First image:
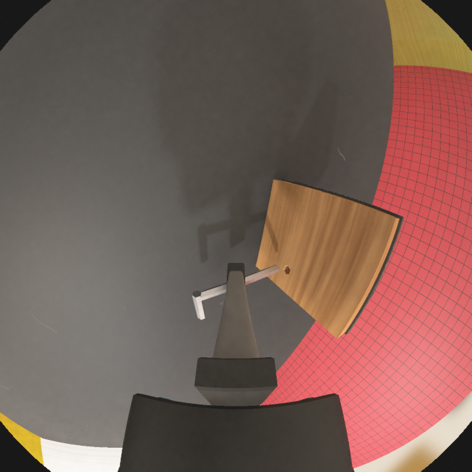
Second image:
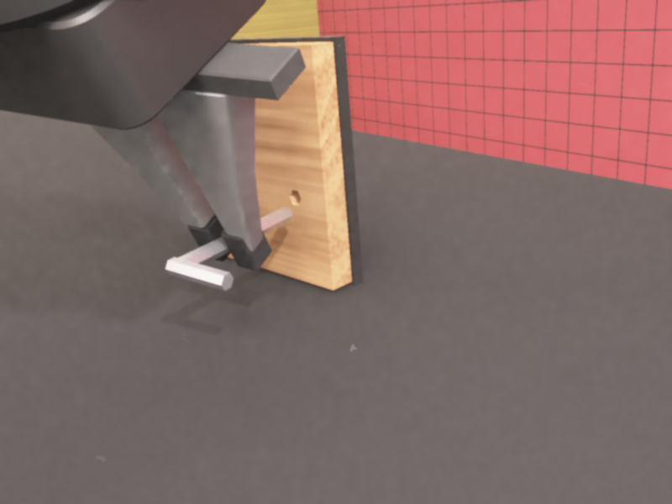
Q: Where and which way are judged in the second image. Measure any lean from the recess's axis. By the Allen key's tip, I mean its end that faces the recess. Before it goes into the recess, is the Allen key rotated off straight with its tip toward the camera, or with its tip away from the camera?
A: It's rotated with its tip away from the camera.
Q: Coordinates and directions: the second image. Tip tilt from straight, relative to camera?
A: 11° away from the camera.
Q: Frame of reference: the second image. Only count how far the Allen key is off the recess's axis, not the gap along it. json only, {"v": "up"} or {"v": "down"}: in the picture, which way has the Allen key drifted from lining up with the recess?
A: {"v": "down"}
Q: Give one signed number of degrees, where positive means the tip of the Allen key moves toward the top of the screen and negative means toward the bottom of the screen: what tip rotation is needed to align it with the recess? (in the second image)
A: -5
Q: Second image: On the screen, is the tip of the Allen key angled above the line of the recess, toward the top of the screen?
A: Yes
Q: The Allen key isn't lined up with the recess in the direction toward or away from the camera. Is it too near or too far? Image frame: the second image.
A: Too far
